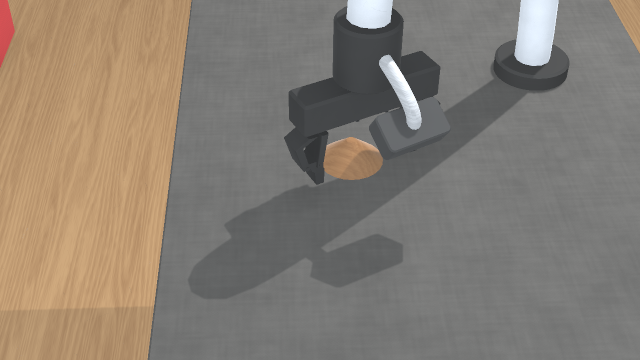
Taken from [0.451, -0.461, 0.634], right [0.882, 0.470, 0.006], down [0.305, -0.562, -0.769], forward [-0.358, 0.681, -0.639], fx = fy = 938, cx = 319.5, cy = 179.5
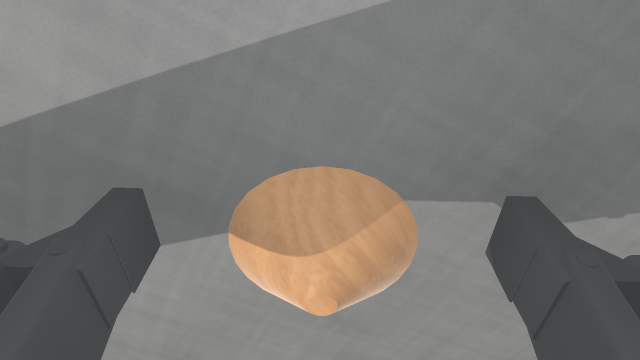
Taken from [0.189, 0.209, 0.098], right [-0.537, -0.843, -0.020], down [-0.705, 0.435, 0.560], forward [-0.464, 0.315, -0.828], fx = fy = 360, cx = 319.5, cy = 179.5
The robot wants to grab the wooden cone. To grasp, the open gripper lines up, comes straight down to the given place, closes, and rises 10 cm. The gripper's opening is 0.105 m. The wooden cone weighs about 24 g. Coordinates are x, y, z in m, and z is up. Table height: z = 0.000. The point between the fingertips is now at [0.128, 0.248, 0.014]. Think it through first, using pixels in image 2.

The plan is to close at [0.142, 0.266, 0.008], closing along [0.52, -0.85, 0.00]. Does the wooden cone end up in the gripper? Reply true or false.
Open fingertips: [206, 300] and [326, 53]
Their height above the table: 0.008 m
Way in: clear.
The fingers overlap it by 0.005 m from their tips.
They only catch its edge, so the first finger pushes it aside.
Answer: false
